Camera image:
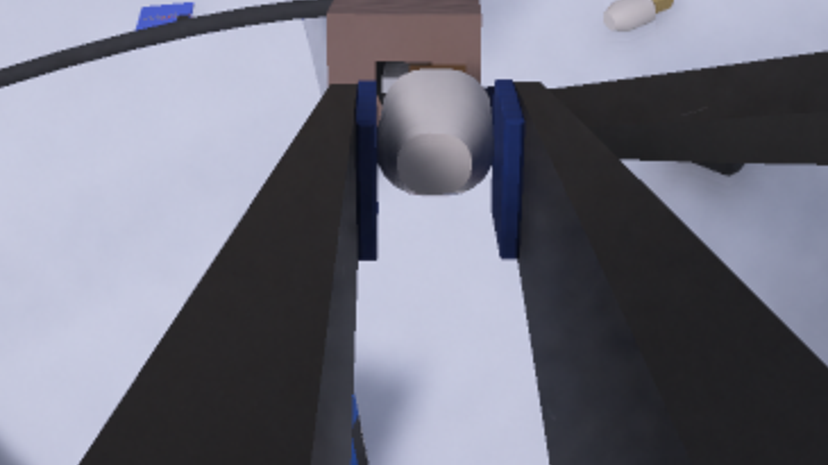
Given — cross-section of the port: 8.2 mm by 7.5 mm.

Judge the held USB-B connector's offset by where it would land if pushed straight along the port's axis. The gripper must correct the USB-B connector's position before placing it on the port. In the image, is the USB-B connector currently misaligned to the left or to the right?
To the right
